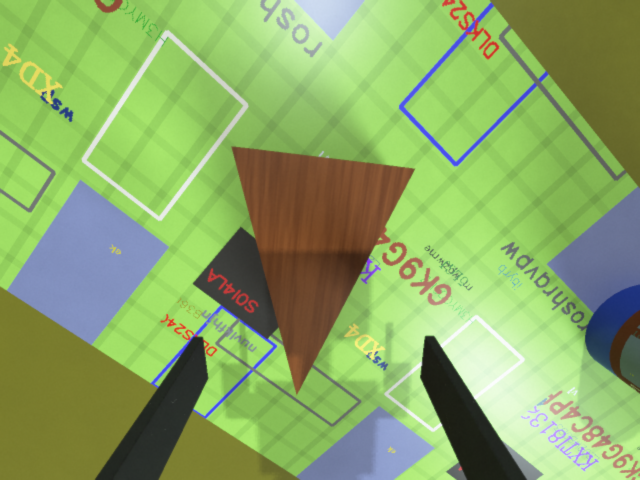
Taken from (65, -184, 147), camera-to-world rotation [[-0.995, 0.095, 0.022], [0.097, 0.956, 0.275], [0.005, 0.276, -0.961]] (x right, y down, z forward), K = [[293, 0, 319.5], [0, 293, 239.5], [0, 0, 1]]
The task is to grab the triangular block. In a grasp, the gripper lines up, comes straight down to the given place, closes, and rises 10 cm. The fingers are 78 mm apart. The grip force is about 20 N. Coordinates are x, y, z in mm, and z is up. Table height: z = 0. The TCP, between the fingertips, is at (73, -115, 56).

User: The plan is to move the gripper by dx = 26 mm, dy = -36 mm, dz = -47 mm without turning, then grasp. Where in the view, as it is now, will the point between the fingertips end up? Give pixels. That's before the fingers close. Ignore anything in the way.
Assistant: (255, 234)

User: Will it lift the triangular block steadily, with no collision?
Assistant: No
